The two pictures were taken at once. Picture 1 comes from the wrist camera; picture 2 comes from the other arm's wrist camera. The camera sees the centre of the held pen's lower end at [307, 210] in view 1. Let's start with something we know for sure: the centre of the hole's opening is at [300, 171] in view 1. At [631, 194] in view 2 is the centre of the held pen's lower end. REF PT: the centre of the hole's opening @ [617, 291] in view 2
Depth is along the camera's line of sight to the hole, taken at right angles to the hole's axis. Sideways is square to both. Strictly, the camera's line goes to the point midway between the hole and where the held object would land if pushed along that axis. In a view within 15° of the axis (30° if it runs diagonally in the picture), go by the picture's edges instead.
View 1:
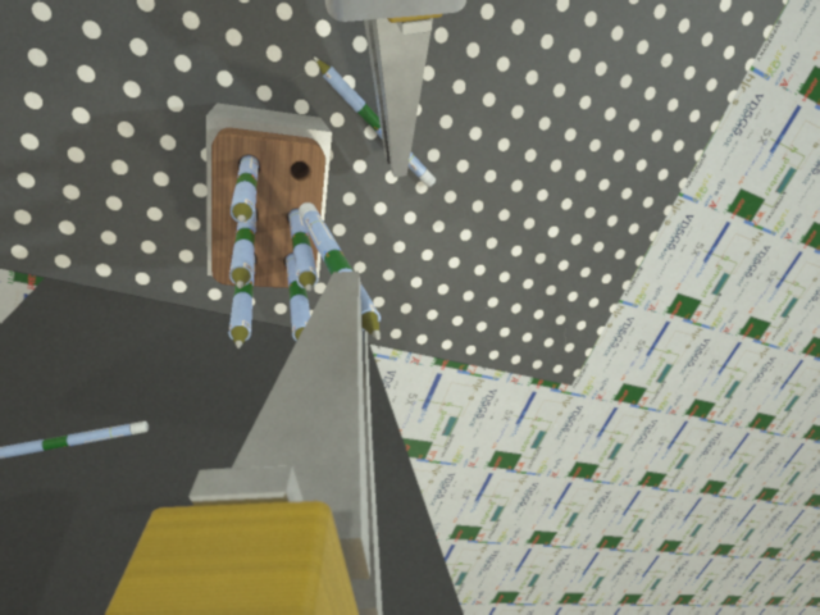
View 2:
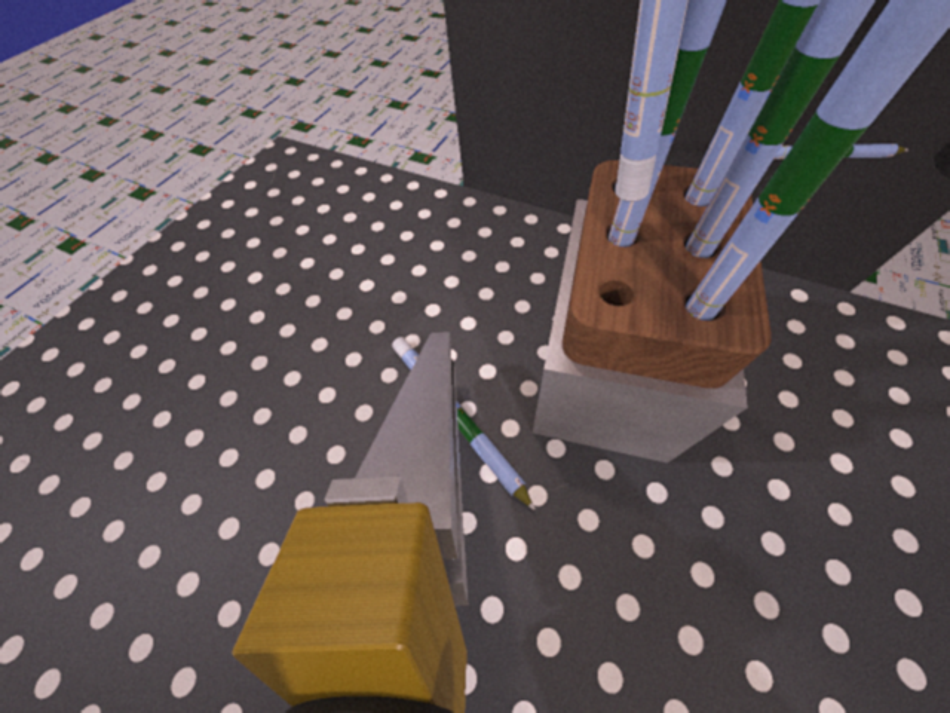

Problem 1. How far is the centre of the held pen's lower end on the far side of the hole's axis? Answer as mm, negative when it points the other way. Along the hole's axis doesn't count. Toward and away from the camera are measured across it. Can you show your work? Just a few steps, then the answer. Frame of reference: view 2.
View 2: leading end at [631, 194], hole at [617, 291]
View 1: leading end at [307, 210], hole at [300, 171]
Let g be the gap along the axis, d the offset away from view 2's camera, and s the offset to the right in view 2
s ≈ -6.0 mm
In view 2 it looks 28.2 mm out along the axis: 0.67 g + 0.74 d + 0.02 s = 28.2
In view 1 it looks 20.8 mm out along the axis: 0.21 g + 0.86 d - 0.47 s = 20.8
Solving: g = 26.3 mm, d = 14.5 mm
Answer: +14.5
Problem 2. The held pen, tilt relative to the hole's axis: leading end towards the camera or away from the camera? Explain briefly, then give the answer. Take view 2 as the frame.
Leading end at [631, 194]
30 mm back along its center line: [651, 78]
If it were straight, that would be at [668, 82]
The difference has a component of 3.0 px away from the camera
At about 2.2 px/mm, that's 3.0 / 2.2 = 1.4 mm
Its rear end leans asin(1.4 / 30) = 3° that way, so its leading end points towards the camera
Answer: towards
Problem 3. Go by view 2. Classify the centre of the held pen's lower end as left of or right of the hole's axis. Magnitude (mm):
left, 6.0 mm
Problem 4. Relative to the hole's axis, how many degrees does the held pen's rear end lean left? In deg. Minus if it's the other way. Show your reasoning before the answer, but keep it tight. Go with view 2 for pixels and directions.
Leading end at [631, 194]
30 mm back along its center line: [651, 78]
If it were straight, that would be at [668, 82]
The difference has a component of 18.6 px left
At about 4.37 px/mm, that's 18.6 / 4.37 = 4.3 mm
Its rear end leans asin(4.3 / 30) = 8° that way, so its leading end points right
Answer: +8
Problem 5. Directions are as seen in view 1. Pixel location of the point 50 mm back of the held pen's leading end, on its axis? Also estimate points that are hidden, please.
[327, 247]
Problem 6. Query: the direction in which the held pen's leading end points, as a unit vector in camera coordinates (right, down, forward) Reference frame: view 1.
[-0.36, -0.50, 0.79]
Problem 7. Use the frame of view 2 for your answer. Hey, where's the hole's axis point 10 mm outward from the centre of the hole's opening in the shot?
[625, 270]
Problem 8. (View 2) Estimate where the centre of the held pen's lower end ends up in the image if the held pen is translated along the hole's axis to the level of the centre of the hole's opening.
[610, 257]
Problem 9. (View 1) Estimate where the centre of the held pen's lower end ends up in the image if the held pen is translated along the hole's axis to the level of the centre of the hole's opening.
[304, 198]
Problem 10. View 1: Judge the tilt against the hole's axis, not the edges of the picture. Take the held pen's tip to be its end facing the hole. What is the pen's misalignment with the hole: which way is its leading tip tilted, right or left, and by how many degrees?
Left, 7 degrees
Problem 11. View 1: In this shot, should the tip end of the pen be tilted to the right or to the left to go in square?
It should be tilted to the right.
